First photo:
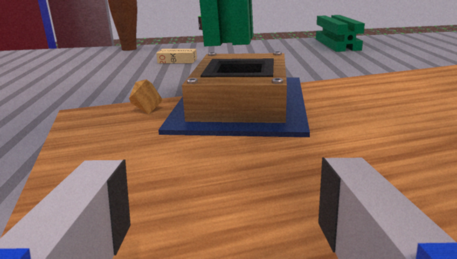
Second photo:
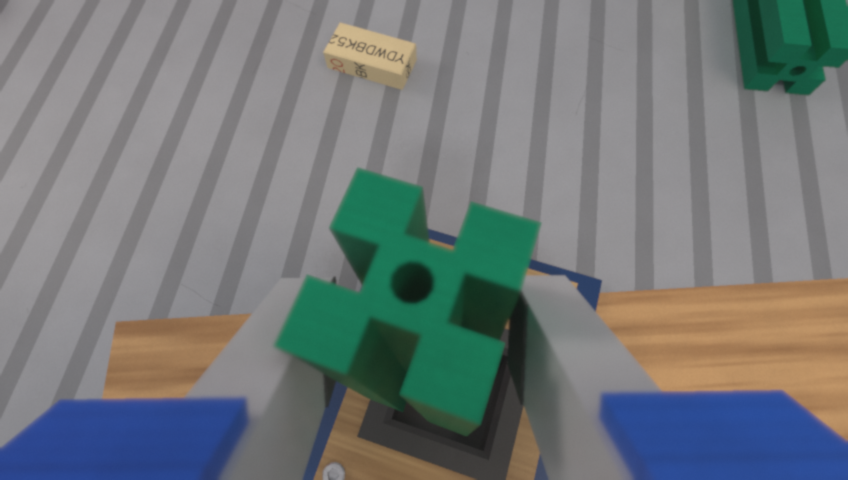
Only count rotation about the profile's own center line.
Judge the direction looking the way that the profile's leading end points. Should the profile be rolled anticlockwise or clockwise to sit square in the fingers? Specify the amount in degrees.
21° anticlockwise

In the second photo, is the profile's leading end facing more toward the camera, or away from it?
away

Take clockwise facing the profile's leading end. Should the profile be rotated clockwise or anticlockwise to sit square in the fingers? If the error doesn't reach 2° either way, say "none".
clockwise

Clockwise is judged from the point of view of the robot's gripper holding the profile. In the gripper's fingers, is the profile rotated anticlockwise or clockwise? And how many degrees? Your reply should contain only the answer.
21° clockwise
